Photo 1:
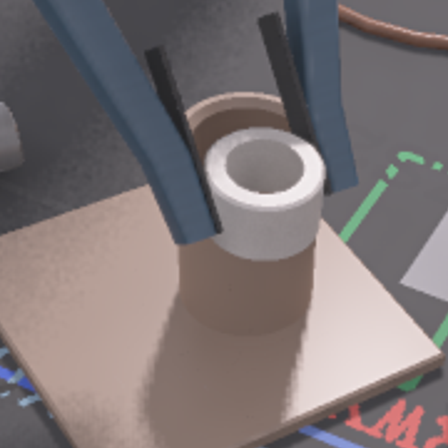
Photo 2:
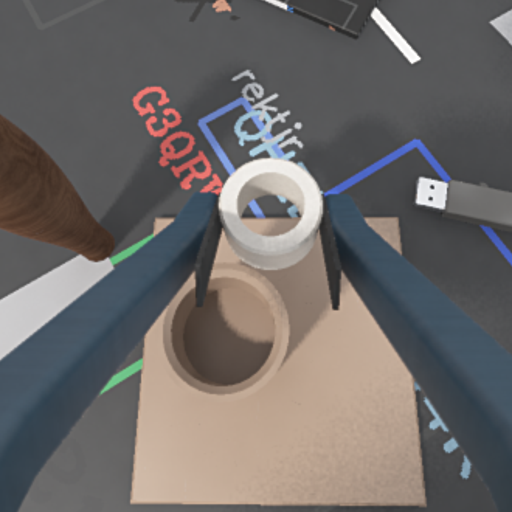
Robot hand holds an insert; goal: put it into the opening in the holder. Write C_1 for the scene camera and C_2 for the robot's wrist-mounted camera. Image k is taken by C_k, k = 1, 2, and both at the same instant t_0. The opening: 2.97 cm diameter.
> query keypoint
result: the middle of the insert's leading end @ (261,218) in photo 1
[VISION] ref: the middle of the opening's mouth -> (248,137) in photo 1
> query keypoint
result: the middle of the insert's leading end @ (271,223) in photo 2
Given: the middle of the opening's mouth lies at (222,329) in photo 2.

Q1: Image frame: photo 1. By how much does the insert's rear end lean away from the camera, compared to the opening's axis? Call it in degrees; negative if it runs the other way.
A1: -2.5
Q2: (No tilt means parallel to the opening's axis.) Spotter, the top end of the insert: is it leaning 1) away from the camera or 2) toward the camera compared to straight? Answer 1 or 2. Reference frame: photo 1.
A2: 2
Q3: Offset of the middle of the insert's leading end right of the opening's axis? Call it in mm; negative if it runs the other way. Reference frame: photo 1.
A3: +3.7
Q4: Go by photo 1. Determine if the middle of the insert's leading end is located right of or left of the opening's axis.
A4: Right
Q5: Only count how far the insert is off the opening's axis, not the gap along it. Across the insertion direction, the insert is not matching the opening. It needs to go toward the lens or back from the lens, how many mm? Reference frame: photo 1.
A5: Back from the lens, 32.6 mm.
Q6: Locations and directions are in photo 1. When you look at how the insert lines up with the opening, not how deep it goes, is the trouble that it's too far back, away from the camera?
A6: No
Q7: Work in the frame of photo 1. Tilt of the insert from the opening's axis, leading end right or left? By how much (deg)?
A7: 1.3° left
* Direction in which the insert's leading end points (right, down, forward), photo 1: [-0.11, 0.61, 0.78]
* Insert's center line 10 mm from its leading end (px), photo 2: (270,211)
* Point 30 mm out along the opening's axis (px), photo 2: (209,318)
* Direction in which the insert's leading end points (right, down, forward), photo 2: [0.02, 0.42, 0.91]
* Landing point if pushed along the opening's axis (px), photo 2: (271,225)
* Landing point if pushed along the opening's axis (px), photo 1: (261,225)
